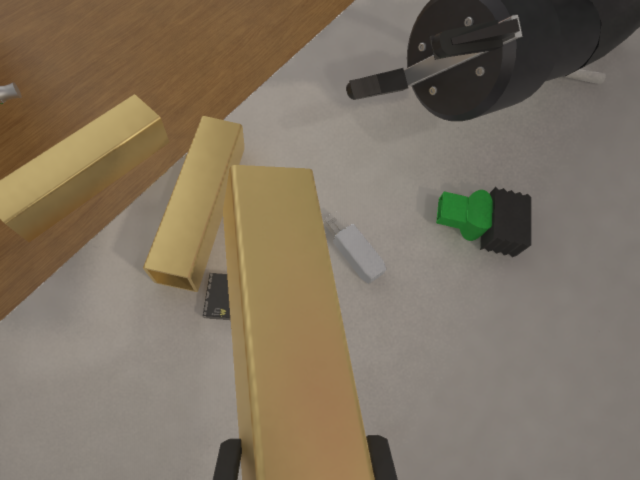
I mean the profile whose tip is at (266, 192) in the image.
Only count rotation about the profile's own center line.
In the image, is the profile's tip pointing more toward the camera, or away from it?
Away
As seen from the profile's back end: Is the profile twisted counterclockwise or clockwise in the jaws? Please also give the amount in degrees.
15° clockwise
